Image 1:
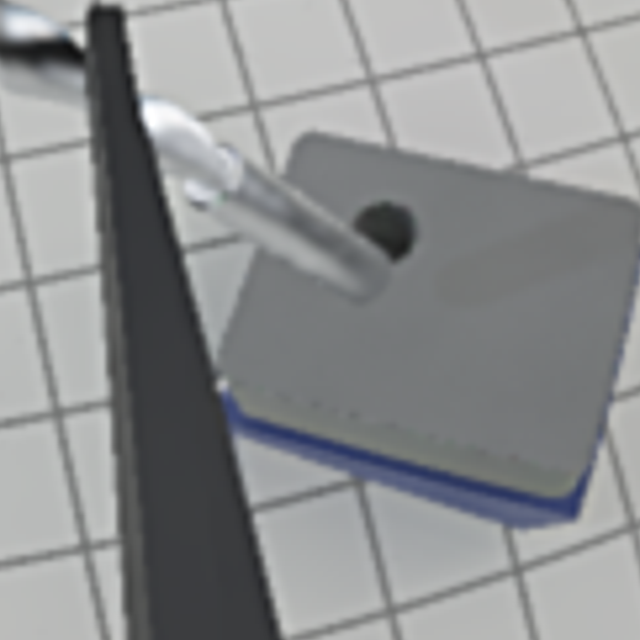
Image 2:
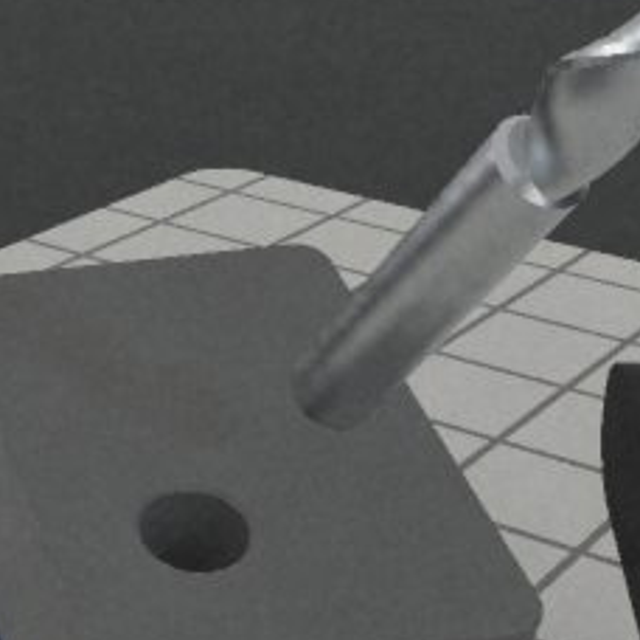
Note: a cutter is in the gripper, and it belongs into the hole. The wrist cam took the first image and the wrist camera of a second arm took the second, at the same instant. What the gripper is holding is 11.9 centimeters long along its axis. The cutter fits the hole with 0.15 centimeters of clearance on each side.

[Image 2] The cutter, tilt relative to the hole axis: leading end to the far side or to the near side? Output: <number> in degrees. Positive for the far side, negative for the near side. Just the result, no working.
17
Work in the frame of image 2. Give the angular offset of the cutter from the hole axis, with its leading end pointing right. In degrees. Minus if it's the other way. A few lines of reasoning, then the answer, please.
Leading end at [328, 393]
50 mm back along its center line: [529, 174]
If it were straight, that would be at [412, 42]
The difference has a component of 136.8 px right
At about 9.58 px/mm, that's 136.8 / 9.58 = 14.3 mm
Its back end leans asin(14.3 / 50) = 17° that way, so its leading end points left
=> -17
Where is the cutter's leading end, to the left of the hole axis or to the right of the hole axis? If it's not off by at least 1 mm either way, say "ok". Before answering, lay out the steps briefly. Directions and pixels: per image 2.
Leading end at [328, 393], hole at [195, 527]
Gap along the axis ≈ 17.4 mm
Pushed straight in, it lands at [304, 494]
Its miss has a component of 99.9 px right
Scale that way ≈ 7.87 px/mm
Offset = 99.9 / 7.87 = 12.7 mm
=> right
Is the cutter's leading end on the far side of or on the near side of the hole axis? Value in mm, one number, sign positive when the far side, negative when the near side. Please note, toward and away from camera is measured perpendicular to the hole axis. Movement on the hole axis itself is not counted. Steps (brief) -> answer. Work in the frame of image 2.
Image 2: leading end at [328, 393], hole at [195, 527]
Image 1: leading end at [367, 277], hole at [383, 231]
Let g be the gap along the axis, d the offset away from image 2's camera, and s the offset to the right in image 2
s ≈ 12.7 mm
In image 2 it looks 19.1 mm out along the axis: 0.71 g + 0.7 d - 0.03 s = 19.1
In image 1 it looks -8.0 mm out along the axis: 0.38 g - 0.74 d - 0.55 s = -8.0
Solving: g = 17.3 mm, d = 10.3 mm
=> 10.3
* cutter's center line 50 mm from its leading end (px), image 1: [221, 182]
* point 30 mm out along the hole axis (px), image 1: [374, 171]
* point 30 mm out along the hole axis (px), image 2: [230, 343]
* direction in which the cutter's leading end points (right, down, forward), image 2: [-0.38, 0.46, 0.80]
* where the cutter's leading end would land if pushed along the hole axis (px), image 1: [373, 306]
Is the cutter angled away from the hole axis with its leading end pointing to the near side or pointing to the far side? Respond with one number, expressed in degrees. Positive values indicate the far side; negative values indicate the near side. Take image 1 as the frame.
-4
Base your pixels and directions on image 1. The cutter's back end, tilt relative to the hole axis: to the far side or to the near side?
far side
